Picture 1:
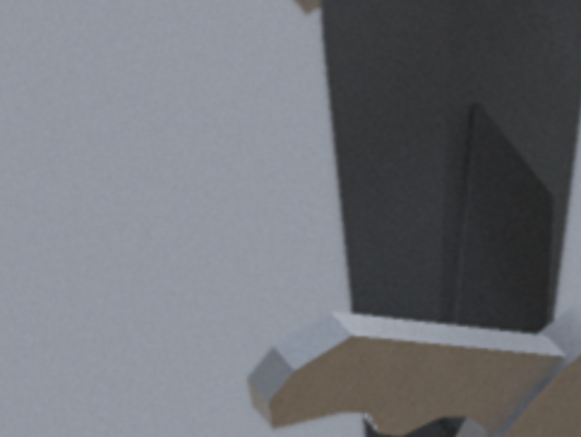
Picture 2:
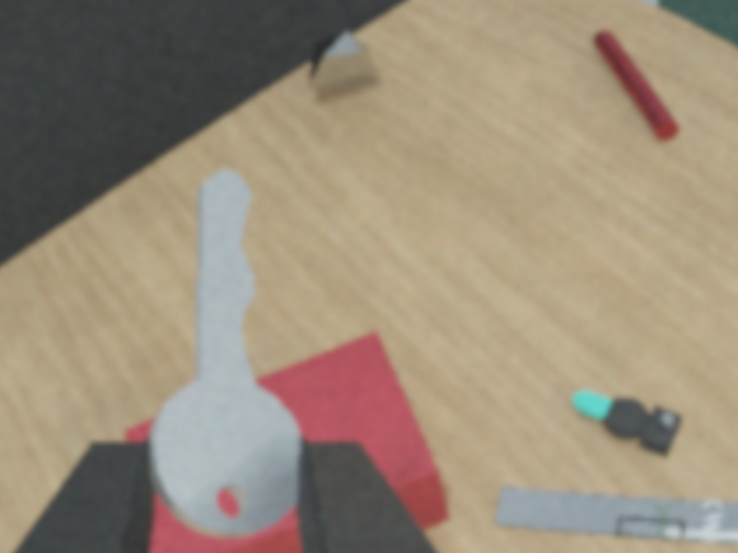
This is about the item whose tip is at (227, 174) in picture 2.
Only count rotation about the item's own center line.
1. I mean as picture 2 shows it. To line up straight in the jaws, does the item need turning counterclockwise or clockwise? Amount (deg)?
22° counterclockwise

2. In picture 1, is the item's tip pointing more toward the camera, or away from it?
toward

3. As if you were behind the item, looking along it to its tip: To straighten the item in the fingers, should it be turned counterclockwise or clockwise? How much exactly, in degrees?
22° counterclockwise
